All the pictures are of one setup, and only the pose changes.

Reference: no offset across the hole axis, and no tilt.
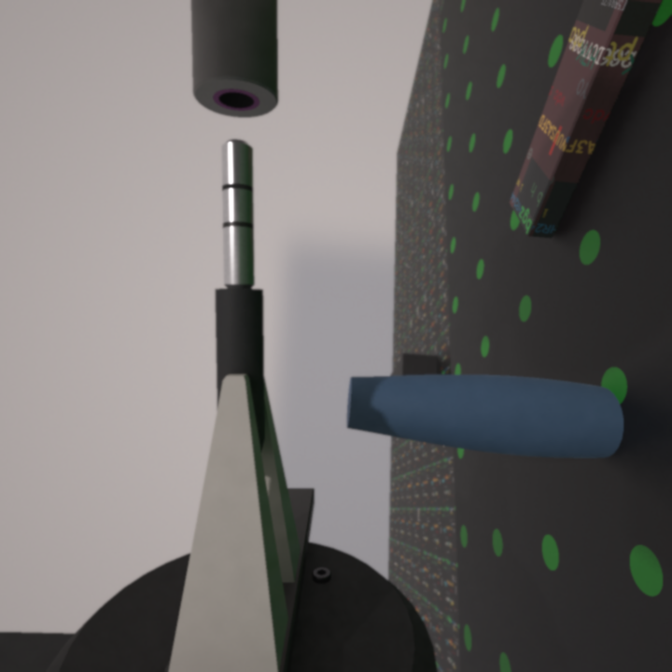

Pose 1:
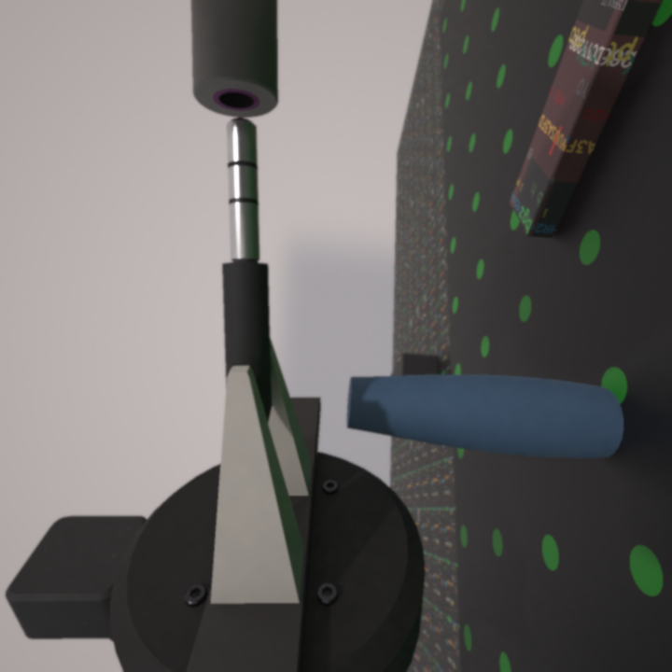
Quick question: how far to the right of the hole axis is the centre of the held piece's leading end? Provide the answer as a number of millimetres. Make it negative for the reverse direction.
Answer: +1
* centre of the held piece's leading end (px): [241, 121]
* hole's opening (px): [236, 100]
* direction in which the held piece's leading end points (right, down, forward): [-0.01, -1.00, -0.08]
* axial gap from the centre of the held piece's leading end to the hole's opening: 3 mm

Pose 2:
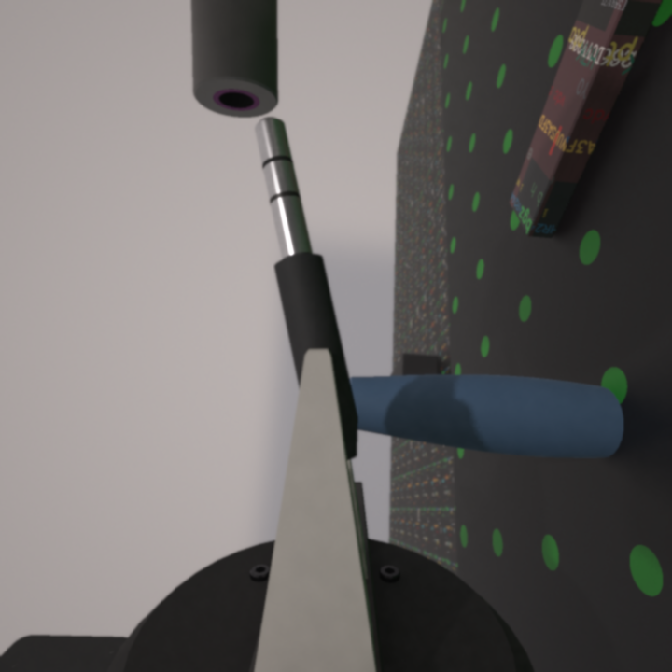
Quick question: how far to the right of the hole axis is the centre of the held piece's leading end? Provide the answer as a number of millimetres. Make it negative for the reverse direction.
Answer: +7
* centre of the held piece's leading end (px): [269, 123]
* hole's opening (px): [236, 100]
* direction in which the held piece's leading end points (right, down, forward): [-0.21, -0.97, 0.10]
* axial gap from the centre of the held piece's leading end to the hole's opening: 5 mm

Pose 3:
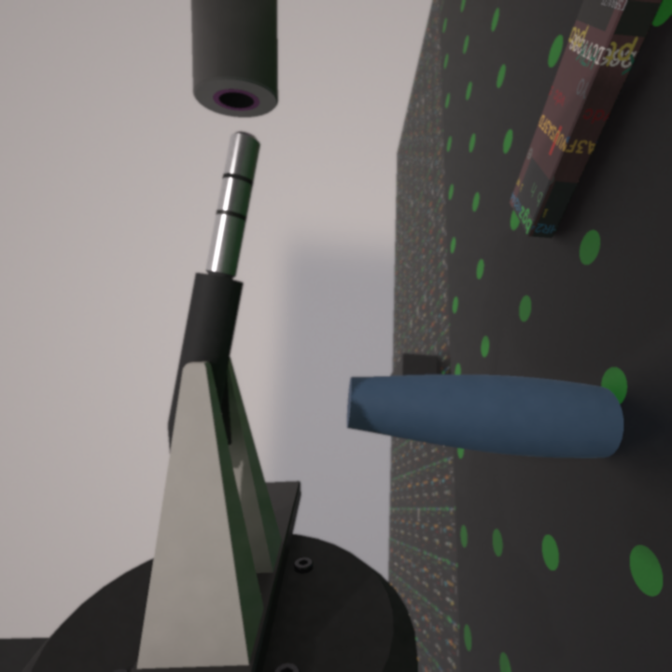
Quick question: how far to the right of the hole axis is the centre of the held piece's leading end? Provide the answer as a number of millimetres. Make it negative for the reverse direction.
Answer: +2
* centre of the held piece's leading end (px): [246, 136]
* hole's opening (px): [236, 100]
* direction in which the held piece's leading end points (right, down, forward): [0.19, -0.98, -0.02]
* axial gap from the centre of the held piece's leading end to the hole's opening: 7 mm

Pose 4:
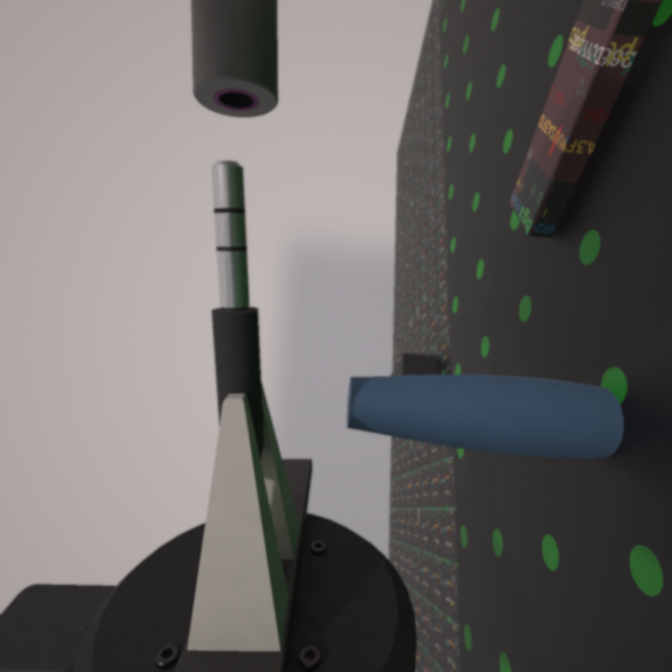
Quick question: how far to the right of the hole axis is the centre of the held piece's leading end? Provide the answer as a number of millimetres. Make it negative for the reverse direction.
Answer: -2
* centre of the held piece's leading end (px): [227, 162]
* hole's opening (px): [236, 100]
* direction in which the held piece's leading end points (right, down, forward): [0.00, -0.97, -0.22]
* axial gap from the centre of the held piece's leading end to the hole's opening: 13 mm

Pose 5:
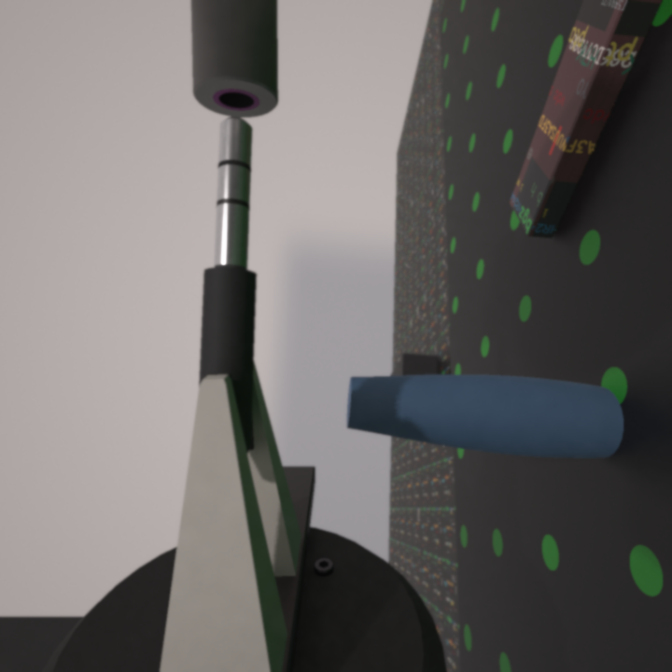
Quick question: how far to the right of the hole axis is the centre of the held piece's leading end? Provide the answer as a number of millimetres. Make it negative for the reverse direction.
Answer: 0
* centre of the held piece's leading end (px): [236, 123]
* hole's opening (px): [236, 100]
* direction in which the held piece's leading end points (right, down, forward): [0.02, -1.00, 0.07]
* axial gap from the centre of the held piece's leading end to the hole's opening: 6 mm

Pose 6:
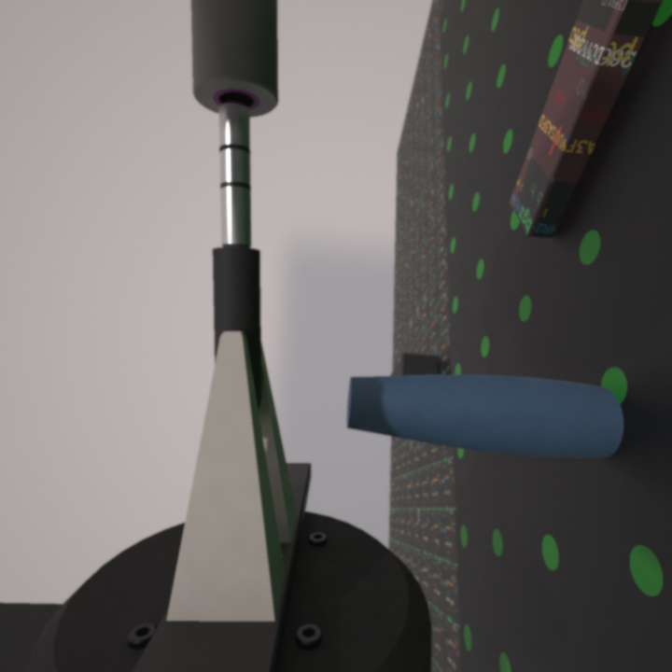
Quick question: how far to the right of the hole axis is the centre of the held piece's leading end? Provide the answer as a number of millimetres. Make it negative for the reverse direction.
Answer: 0
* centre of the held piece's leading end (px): [234, 105]
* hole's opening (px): [236, 100]
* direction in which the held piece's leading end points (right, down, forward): [0.00, -1.00, -0.06]
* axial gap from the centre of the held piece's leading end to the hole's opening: 0 mm

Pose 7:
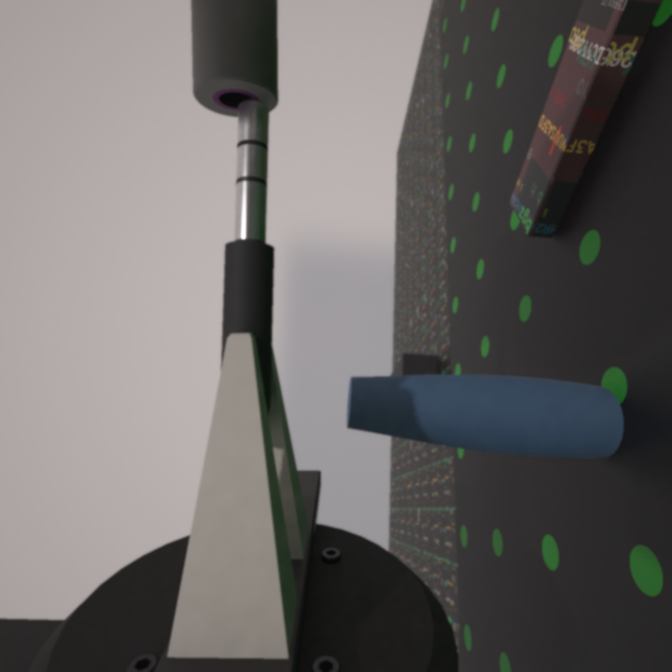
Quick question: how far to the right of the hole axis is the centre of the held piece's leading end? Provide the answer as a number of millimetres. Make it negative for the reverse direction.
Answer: +4
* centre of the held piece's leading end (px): [254, 105]
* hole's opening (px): [236, 100]
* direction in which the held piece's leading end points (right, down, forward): [0.02, -1.00, 0.06]
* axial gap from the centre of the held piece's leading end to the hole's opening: 0 mm
